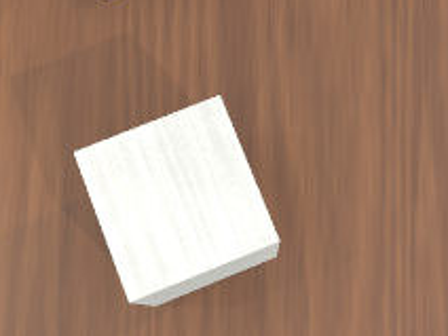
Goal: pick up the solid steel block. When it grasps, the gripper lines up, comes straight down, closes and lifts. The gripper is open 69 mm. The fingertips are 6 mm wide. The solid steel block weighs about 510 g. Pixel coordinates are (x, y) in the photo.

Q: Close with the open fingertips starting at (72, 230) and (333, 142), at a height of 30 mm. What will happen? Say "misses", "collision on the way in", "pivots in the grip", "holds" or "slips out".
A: holds
